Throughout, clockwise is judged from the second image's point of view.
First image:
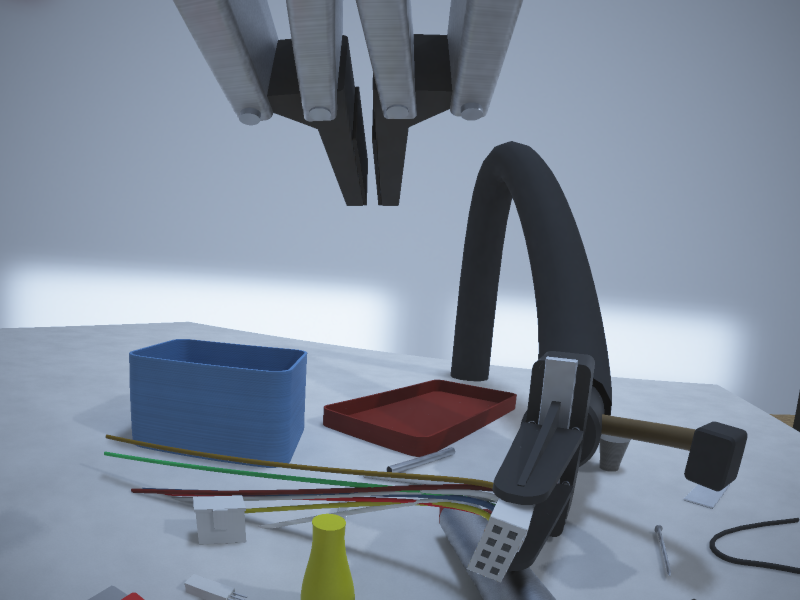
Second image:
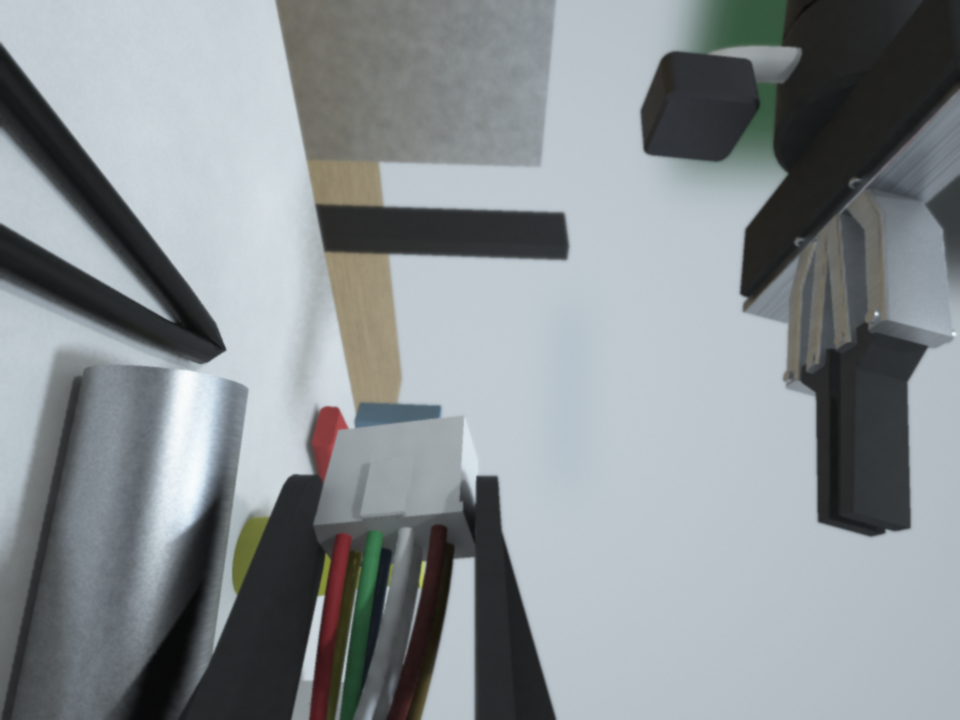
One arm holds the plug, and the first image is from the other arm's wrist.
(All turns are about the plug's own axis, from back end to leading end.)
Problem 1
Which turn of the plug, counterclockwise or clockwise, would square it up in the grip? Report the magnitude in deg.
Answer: Clockwise, 12°
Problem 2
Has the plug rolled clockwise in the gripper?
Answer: No
